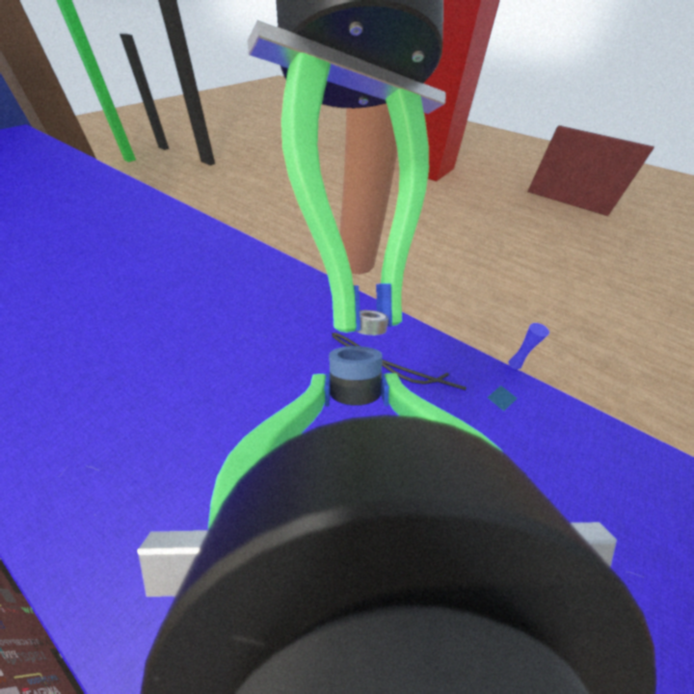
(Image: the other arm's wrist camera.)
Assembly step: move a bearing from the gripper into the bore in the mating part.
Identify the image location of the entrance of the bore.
[355, 354]
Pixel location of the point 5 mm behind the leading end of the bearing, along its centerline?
[370, 320]
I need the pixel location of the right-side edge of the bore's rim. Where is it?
[374, 354]
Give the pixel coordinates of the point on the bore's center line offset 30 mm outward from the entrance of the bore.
[356, 299]
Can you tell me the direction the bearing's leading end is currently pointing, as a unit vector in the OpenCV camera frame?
[-0.08, 0.92, 0.38]
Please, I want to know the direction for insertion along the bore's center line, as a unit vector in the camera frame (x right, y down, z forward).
[0.00, 0.95, 0.31]
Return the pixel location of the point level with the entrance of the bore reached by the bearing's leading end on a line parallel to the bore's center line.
[368, 350]
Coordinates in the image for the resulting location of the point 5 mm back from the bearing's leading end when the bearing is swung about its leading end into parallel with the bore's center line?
[369, 319]
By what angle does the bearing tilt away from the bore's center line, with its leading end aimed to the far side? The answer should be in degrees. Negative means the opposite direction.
4
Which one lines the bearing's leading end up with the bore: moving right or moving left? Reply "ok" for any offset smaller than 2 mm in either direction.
Left
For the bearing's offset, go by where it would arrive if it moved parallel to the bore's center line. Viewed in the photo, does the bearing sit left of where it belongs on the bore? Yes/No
No
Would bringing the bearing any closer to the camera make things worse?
No
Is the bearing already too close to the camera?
No
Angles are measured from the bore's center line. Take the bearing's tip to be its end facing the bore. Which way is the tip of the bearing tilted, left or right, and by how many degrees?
Left, 5 degrees
